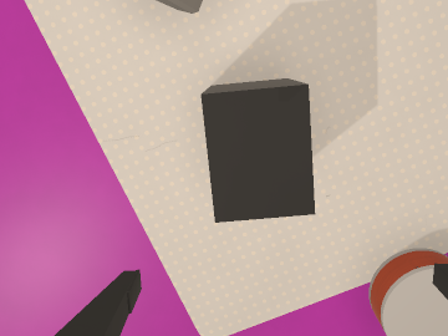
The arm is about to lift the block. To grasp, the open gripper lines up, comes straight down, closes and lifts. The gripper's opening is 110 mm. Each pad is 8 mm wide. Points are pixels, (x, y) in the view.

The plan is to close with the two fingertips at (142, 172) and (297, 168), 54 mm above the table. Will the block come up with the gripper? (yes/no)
no
